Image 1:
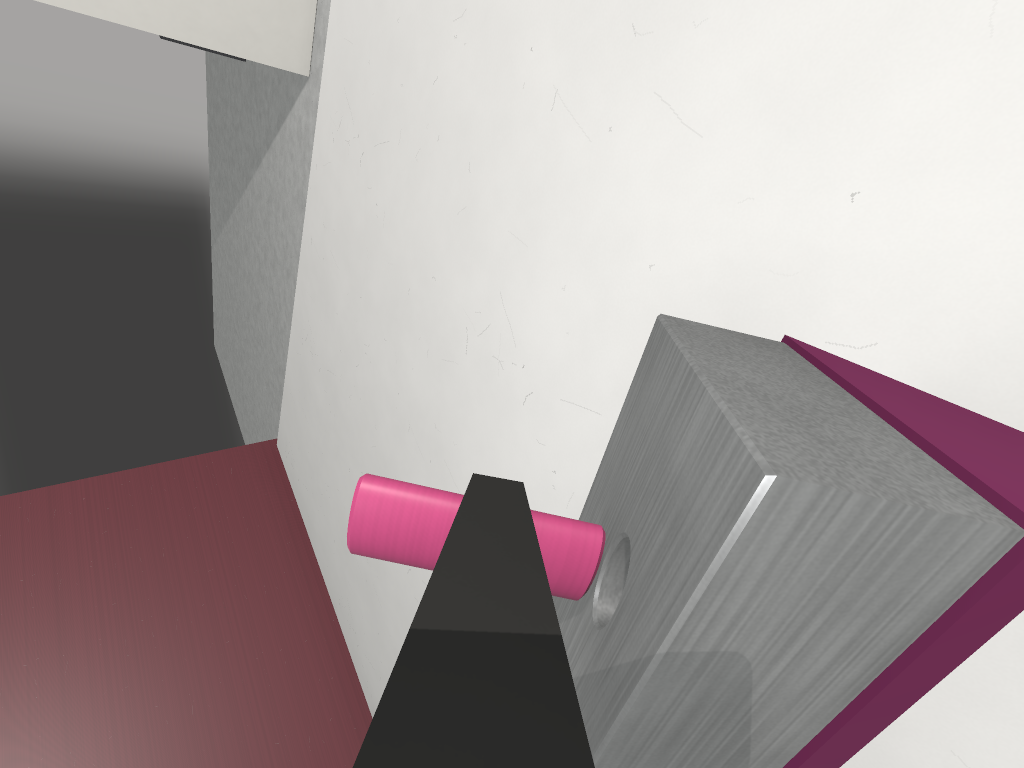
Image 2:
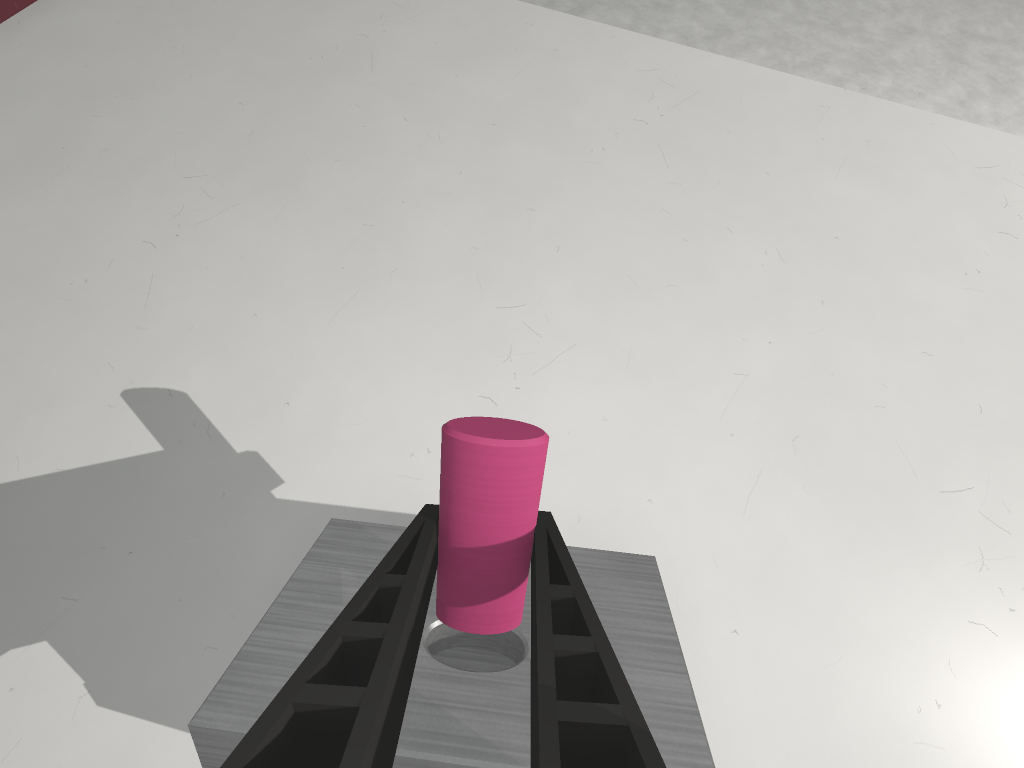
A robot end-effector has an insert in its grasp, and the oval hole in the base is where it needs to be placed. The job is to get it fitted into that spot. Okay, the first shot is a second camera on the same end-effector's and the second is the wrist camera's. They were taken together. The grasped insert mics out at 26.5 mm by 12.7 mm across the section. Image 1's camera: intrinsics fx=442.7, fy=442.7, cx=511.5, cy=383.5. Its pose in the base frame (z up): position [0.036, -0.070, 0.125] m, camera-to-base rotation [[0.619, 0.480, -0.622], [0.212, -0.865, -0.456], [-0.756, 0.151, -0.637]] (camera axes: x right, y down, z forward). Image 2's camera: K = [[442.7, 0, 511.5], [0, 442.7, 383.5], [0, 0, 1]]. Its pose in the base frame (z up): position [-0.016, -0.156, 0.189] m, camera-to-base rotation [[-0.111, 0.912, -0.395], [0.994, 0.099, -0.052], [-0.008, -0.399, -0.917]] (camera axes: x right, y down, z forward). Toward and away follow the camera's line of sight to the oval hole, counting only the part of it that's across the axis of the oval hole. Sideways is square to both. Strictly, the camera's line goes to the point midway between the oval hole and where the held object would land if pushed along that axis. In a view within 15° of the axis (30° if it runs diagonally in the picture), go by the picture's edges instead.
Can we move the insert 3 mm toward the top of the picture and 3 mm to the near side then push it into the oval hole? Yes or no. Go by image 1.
No. That move goes the wrong way. Swing the insert's back end 2 deg to the far side, pivoting on its tip. Twist it 3 deg clockwise, as seen from its back end. Move the insert 3 mm toward the bottom of the picture and 3 mm to the near side. Then guide it straight in.
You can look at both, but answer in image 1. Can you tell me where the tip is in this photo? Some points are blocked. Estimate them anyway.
[591, 564]
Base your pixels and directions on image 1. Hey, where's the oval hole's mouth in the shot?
[610, 581]
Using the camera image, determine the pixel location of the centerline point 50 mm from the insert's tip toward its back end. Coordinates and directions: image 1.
[417, 526]
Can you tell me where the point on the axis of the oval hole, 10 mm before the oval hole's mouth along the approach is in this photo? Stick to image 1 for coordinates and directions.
[574, 573]
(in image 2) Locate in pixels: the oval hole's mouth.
[475, 641]
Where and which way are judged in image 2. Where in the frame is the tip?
[478, 617]
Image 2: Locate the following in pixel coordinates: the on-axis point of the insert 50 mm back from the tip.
[490, 485]
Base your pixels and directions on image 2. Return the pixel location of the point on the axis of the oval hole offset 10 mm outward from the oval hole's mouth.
[476, 618]
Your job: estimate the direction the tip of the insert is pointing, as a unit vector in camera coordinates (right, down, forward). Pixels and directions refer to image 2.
[-0.09, 0.91, 0.41]
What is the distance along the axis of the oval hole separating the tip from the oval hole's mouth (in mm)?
5 mm
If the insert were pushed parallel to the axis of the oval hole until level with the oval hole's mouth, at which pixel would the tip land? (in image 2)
[478, 628]
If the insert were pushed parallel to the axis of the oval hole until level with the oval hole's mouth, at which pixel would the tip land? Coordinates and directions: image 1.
[608, 568]
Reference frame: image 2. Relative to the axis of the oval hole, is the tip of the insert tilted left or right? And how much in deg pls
Left, 1 deg
